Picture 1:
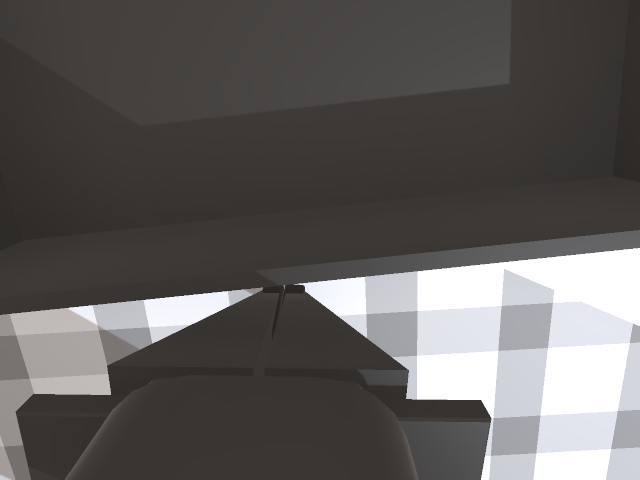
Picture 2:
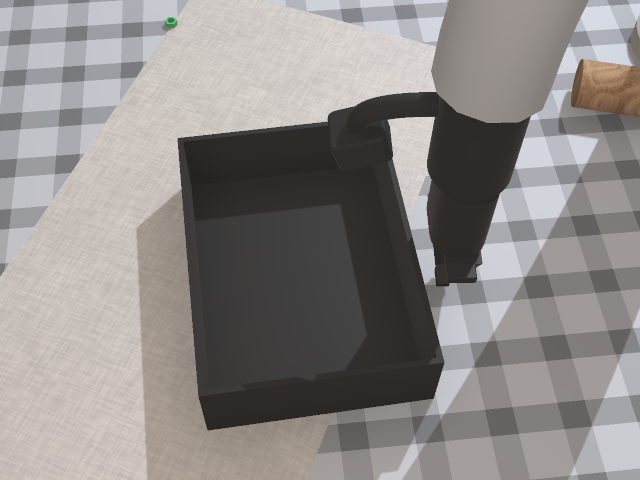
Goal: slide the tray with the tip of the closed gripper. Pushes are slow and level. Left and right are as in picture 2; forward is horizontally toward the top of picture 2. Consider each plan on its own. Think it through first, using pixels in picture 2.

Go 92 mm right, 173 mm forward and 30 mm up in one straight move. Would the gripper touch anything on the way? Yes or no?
Path of the gripper's tip: [441, 278] to [542, 78]
Height above the table: 4 mm to 34 mm
Nothing is in the way.
Answer: No

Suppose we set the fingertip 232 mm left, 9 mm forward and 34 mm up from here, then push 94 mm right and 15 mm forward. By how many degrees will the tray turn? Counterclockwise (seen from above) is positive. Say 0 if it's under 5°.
Center of mass: [300, 269]
Path: [117, 240] to [252, 224]
Looking along the push, its line passes 30 mm left of the center of mass.
Pushing on the left turns it clockwise.
Answer: -13

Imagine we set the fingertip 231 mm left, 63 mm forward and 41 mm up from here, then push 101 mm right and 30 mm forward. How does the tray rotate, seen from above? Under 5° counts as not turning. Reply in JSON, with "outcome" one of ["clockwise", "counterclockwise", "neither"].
Center of mass: [300, 269]
Path: [126, 174] to [265, 143]
Looking along the push, its line passes 98 mm left of the center of mass.
Pushing on the left turns it clockwise.
Answer: {"outcome": "clockwise"}
